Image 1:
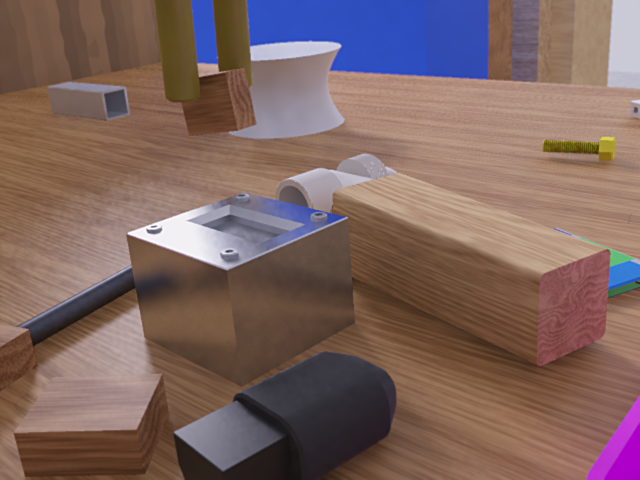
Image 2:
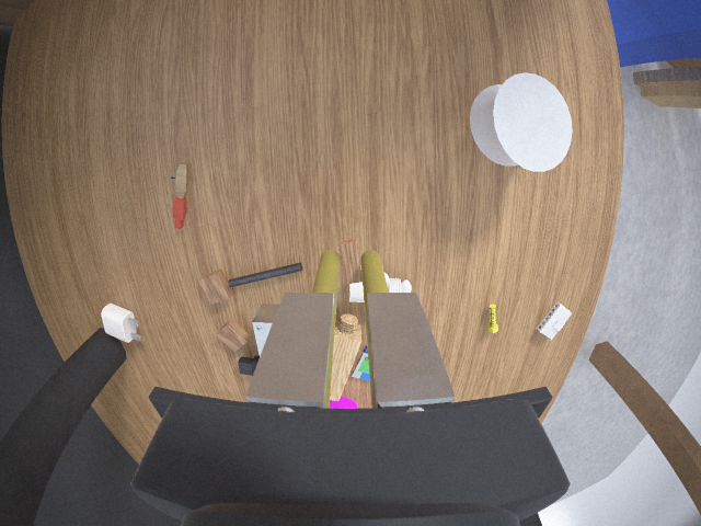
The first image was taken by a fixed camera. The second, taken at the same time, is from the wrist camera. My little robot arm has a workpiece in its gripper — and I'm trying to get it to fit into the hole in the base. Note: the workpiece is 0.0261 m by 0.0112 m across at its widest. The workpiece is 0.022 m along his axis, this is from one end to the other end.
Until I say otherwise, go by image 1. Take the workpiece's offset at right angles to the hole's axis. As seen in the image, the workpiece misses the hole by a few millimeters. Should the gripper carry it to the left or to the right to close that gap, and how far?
To the right, 3 mm
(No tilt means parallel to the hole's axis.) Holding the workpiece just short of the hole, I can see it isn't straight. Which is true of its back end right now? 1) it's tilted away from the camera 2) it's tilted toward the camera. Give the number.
1
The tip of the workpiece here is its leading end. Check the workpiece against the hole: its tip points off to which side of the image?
Right
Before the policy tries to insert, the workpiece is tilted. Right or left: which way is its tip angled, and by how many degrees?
Right, 6 degrees
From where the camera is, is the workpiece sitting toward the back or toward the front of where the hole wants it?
back
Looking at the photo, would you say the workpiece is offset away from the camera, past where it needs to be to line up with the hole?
Yes
